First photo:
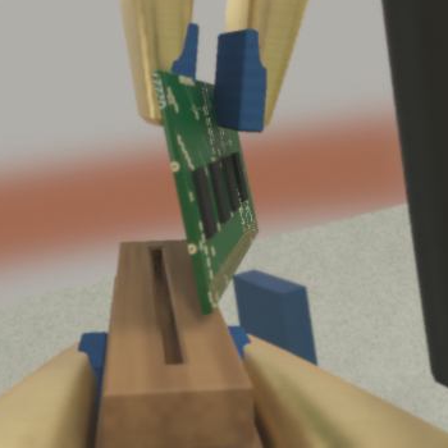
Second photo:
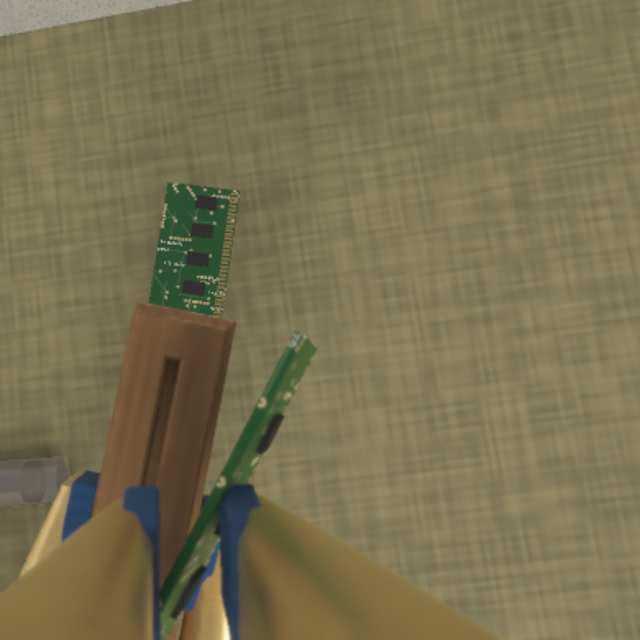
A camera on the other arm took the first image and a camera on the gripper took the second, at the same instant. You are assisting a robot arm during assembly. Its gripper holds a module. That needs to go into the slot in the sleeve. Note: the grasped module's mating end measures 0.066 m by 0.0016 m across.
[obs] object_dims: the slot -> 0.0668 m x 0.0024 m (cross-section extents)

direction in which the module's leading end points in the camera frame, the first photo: [0.20, 0.98, -0.03]

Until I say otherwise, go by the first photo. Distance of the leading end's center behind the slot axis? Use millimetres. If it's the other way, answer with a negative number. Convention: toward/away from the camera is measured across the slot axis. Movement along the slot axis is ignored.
10.6

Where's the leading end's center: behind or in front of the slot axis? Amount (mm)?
10.6 mm behind

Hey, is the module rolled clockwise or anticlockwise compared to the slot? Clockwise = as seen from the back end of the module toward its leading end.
clockwise

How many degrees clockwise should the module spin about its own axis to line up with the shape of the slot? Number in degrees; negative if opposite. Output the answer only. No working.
-17
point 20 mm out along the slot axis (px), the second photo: [124, 579]
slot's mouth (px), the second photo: [137, 542]
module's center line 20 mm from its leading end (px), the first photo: [217, 162]
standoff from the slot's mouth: 1.7 mm
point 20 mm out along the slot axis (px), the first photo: [160, 176]
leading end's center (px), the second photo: [229, 510]
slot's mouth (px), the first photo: [162, 287]
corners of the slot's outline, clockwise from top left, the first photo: [151, 247], [161, 247], [183, 360], [165, 361]

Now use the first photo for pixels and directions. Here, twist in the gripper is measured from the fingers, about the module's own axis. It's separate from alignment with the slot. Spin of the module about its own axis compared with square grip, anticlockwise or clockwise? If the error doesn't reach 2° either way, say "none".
clockwise
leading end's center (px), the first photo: [237, 262]

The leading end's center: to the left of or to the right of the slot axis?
right

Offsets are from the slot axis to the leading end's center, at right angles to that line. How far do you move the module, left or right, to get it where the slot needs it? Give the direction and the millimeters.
14.1 mm left
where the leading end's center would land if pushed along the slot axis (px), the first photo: [238, 271]
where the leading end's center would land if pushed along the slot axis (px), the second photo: [229, 508]

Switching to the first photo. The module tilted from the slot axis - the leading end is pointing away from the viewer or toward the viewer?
toward

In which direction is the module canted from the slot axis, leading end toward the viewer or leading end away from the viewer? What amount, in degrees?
3° toward

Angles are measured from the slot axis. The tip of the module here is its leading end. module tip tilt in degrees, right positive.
10

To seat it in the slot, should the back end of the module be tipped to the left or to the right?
right
